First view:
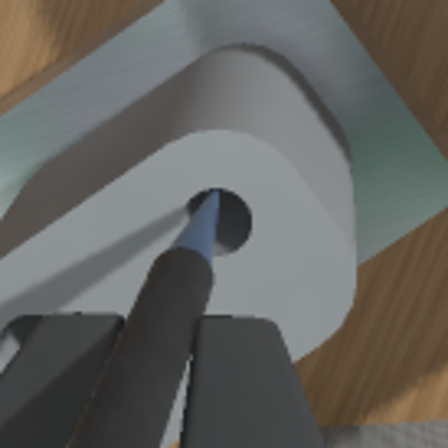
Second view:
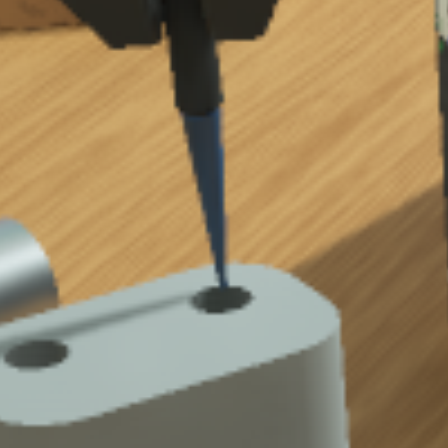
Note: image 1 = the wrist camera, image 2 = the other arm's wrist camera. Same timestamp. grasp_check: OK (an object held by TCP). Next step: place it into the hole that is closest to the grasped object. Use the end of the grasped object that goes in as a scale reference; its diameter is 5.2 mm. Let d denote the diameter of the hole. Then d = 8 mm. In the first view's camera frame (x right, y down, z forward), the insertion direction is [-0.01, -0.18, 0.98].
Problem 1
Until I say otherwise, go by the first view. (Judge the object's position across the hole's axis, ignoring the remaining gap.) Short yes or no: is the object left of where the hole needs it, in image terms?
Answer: Yes
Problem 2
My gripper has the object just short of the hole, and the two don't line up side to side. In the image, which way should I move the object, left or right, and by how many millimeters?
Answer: Right, 1 mm
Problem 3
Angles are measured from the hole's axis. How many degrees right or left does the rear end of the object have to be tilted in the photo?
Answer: 3° right.
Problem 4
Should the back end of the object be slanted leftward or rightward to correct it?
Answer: It should be slanted rightward.
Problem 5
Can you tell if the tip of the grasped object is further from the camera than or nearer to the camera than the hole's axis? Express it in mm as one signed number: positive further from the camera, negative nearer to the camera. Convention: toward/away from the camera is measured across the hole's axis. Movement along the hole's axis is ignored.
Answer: -3
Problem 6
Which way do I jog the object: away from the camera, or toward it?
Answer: away
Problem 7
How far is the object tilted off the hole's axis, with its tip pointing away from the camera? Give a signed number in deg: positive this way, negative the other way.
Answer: 1
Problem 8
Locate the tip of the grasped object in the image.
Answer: (215, 194)
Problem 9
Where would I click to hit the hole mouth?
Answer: (216, 222)
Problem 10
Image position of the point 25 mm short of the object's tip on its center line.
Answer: (181, 278)
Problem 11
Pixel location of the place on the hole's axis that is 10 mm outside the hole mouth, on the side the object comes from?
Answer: (208, 256)
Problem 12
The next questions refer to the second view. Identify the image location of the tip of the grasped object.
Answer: (223, 286)
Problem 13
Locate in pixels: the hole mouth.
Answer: (221, 299)
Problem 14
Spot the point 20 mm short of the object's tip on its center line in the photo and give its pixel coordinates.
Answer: (204, 141)
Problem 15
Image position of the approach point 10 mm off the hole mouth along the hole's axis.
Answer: (214, 227)
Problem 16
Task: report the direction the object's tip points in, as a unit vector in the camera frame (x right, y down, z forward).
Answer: [0.12, 0.94, 0.33]
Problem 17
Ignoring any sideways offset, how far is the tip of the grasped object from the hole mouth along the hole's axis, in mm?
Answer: 0 mm
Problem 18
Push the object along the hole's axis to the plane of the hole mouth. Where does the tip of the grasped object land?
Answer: (223, 287)
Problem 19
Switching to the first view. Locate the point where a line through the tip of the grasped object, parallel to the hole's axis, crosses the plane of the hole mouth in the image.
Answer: (215, 193)
